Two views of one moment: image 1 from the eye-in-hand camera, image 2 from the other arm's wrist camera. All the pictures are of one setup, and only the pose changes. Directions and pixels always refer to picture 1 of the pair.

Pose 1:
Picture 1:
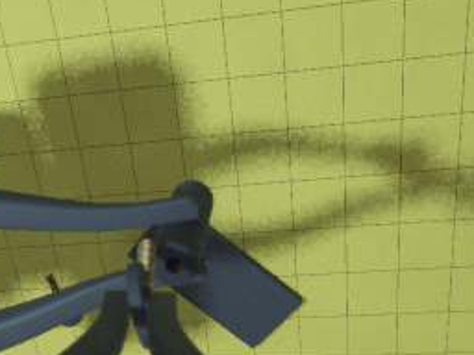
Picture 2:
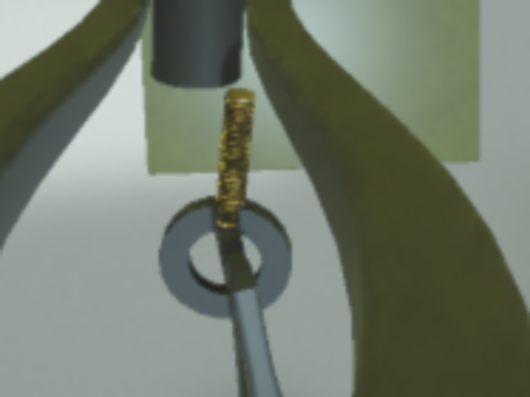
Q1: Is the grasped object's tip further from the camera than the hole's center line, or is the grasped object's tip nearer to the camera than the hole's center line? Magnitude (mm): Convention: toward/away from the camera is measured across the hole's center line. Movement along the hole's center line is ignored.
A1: 4 mm nearer
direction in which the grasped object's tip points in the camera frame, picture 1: [-0.02, -0.57, 0.82]

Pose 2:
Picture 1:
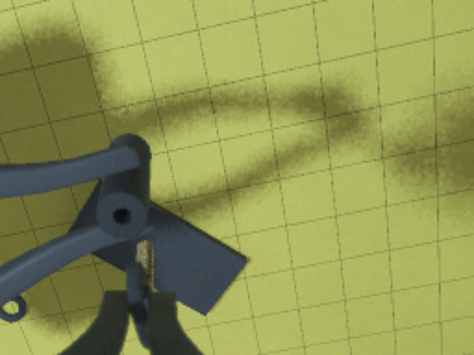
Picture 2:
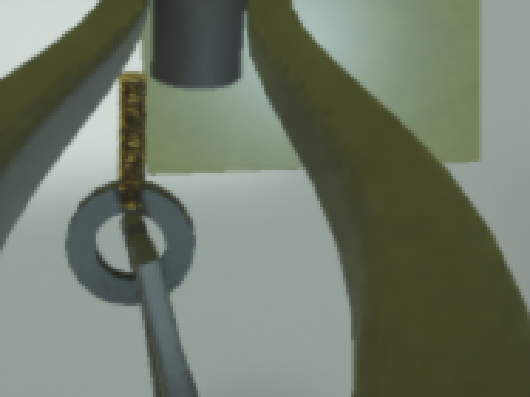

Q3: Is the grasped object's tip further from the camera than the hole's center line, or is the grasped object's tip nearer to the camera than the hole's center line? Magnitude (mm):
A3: 9 mm further
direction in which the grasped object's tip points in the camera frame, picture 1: [-0.03, -0.55, 0.83]
